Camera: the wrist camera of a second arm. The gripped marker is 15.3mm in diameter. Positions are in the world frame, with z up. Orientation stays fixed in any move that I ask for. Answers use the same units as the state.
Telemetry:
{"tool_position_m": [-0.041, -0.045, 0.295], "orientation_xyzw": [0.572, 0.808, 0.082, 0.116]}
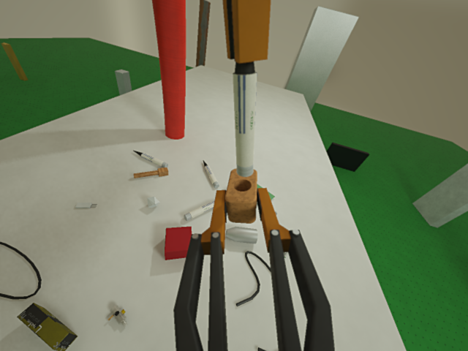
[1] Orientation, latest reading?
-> [0.572, 0.808, 0.082, 0.116]
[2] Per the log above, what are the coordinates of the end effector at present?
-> [-0.041, -0.045, 0.295]
